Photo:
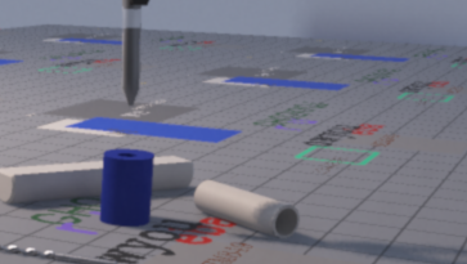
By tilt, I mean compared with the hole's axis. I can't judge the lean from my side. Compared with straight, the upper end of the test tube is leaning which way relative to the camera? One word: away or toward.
away
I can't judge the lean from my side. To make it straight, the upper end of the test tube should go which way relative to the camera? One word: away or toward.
toward
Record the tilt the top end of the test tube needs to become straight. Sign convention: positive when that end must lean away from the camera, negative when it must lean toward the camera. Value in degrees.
-10°
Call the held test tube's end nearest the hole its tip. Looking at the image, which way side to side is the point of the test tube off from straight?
Right
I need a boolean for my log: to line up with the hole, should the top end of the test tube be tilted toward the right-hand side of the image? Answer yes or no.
yes
